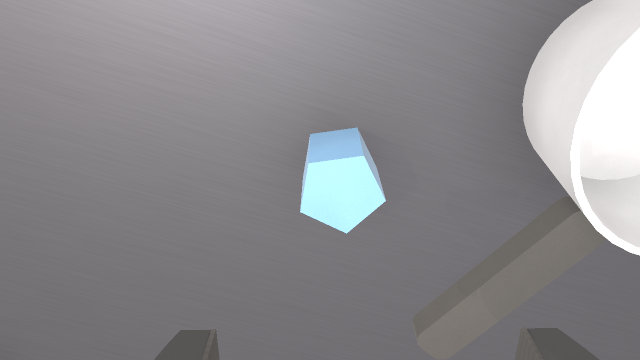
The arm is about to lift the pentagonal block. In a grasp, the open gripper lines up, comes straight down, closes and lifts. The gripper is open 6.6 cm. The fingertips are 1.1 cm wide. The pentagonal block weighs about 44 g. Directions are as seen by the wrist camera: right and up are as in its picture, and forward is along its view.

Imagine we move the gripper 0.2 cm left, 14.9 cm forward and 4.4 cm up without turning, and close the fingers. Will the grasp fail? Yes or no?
No

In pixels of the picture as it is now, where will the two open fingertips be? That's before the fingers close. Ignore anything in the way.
[273, 167] and [398, 166]

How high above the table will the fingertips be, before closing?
1.5 cm

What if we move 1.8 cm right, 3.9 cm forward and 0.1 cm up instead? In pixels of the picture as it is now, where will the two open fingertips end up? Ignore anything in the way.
[304, 300] and [523, 299]

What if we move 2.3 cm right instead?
[321, 347] and [619, 346]

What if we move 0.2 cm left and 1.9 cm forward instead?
[228, 322] and [481, 321]

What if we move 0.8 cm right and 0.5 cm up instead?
[254, 324] and [552, 322]
